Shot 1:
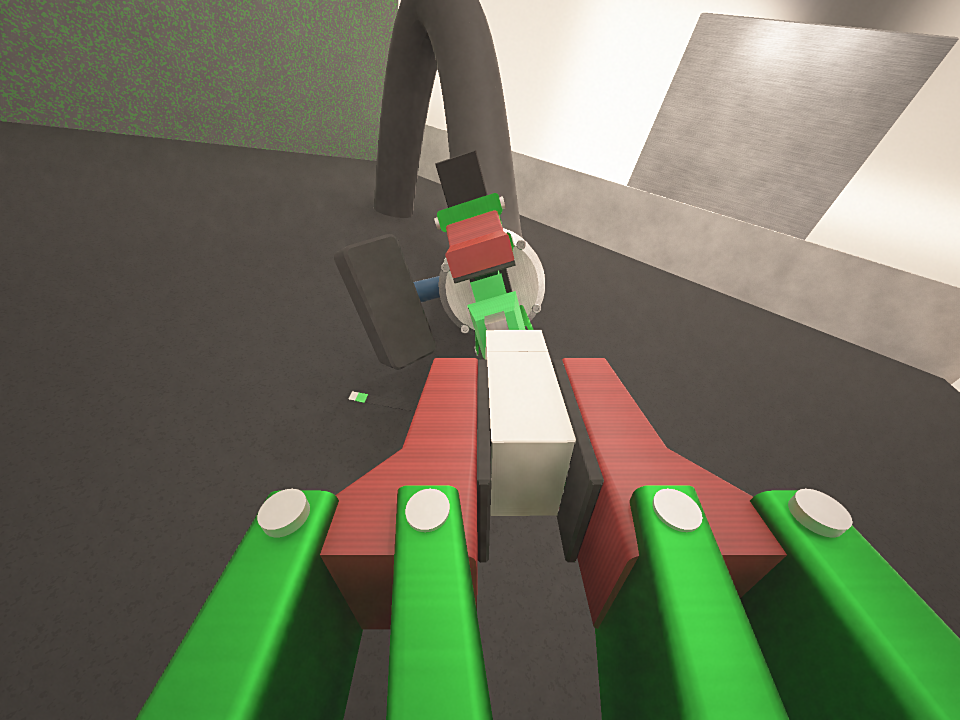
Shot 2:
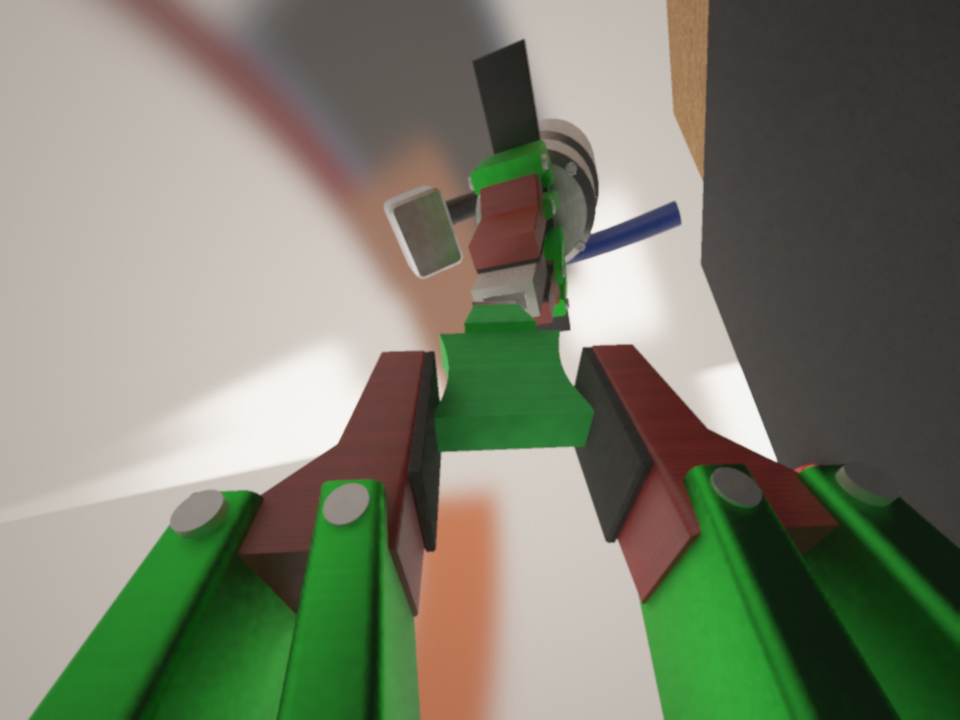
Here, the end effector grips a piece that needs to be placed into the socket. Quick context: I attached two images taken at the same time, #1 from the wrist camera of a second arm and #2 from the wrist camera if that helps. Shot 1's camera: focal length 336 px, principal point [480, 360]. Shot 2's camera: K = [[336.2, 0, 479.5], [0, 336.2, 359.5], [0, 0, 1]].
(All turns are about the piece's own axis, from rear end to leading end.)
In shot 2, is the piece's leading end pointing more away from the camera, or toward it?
away
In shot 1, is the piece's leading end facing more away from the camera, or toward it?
toward
